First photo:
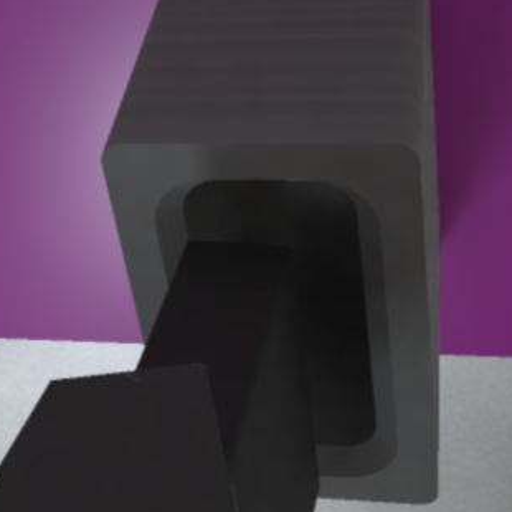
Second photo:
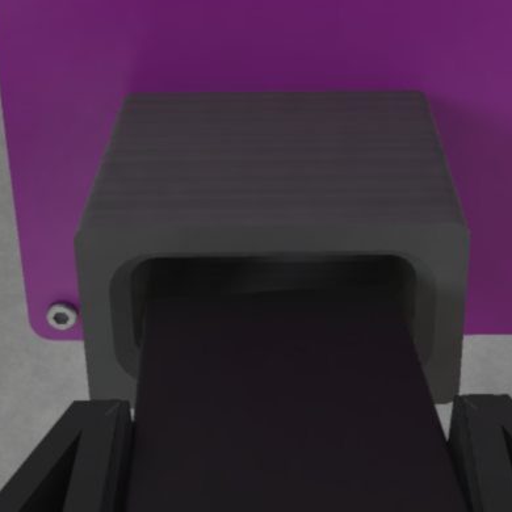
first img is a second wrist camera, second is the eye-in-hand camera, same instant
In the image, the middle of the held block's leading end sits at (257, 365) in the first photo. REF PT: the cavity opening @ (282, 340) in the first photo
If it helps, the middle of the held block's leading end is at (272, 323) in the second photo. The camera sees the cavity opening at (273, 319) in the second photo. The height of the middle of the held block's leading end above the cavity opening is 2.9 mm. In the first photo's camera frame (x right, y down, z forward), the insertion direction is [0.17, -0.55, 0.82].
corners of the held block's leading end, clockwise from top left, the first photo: (194, 241), (289, 247), (315, 479), (229, 468)
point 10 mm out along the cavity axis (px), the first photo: (268, 435)
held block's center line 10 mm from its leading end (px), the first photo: (230, 457)
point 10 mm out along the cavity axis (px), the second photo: (272, 382)
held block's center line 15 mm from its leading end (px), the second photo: (282, 416)
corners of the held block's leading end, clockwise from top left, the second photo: (150, 299), (389, 285), (388, 345), (154, 361)
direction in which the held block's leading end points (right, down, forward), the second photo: [-0.10, -0.29, 0.95]
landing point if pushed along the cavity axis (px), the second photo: (272, 306)
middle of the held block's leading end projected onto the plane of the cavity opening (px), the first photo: (261, 340)

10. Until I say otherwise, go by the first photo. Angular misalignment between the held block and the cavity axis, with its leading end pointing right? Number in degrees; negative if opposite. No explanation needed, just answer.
+5

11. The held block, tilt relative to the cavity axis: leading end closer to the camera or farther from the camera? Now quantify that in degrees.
4° farther

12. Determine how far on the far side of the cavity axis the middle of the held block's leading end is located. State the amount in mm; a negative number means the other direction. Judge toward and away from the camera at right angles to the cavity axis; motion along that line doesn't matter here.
+1

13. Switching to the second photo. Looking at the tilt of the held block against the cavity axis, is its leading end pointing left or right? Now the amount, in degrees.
4° left

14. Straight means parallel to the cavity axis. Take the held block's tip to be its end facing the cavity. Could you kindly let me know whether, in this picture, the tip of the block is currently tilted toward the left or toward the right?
The tip is tilted toward the left.
